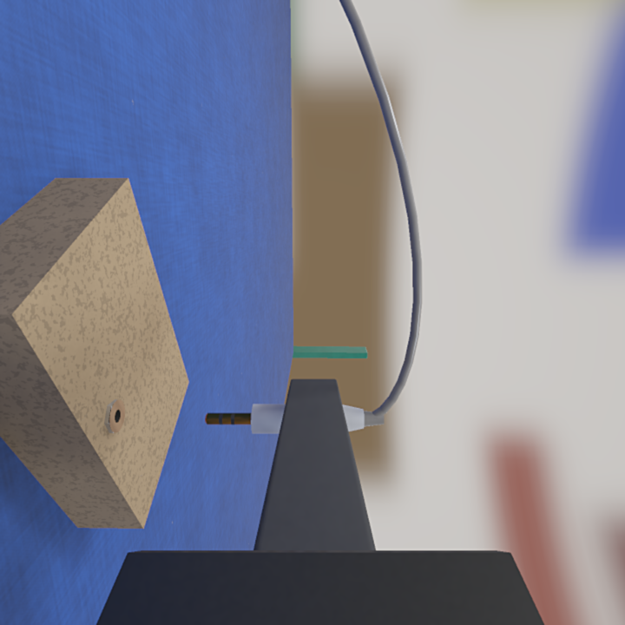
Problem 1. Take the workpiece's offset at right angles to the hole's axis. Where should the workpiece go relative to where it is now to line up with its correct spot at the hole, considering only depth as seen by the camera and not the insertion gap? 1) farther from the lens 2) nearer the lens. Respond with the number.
1

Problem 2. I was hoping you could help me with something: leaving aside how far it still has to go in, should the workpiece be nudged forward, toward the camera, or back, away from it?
back
